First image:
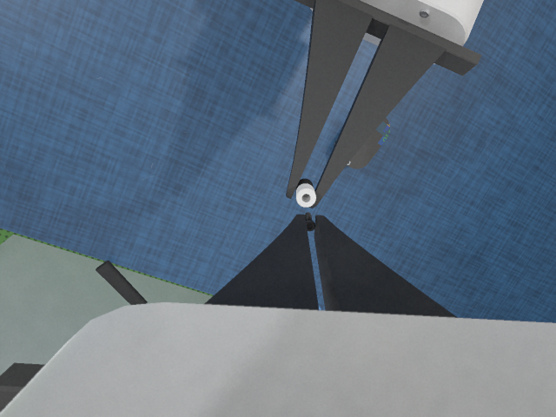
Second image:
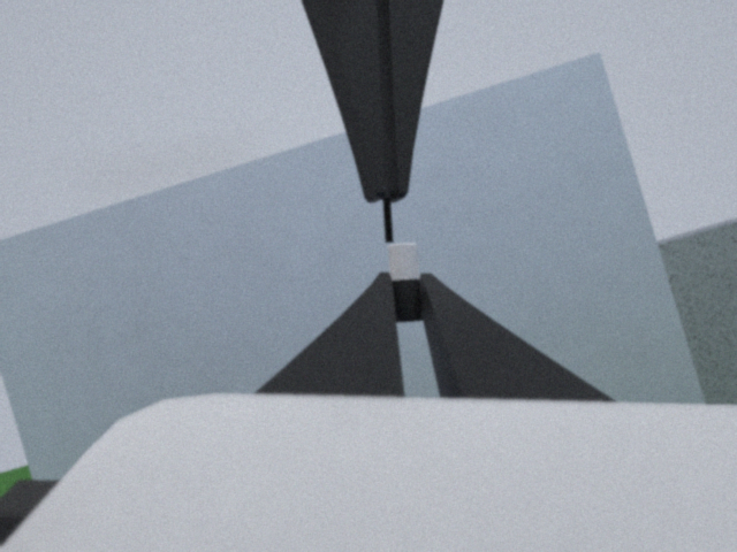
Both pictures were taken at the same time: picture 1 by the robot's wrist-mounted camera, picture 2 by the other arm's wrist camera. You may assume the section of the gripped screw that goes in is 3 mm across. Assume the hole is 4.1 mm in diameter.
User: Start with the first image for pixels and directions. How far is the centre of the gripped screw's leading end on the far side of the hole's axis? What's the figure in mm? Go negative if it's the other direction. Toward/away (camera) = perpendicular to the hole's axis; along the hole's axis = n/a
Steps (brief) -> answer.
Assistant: The first image: tip at (307, 215), hole at (306, 198)
The second image: tip at (389, 242), hole at (402, 244)
Let g be the gap along the axis, d the offset away from the first image's camera, and s the offset to the right in the first image
s ≈ -0.4 mm
In the first image it looks 7.9 mm out along the axis: 0.25 g + 0.97 d = 7.9
In the second image it looks 1.1 mm out along the axis: 0.99 g - 0.09 d + 0.07 s = 1.1
Solving: g = 1.8 mm, d = 7.7 mm
Answer: 7.7
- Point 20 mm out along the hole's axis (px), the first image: (308, 210)
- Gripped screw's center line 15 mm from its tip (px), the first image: (309, 225)
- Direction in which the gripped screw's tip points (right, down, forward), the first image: [0.03, -0.27, 0.96]
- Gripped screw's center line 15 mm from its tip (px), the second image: (386, 197)
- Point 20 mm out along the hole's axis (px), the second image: (398, 181)
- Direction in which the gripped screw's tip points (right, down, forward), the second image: [0.06, 1.00, -0.05]
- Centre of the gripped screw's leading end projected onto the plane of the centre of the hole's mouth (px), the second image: (389, 247)
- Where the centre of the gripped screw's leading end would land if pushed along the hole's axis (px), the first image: (307, 213)
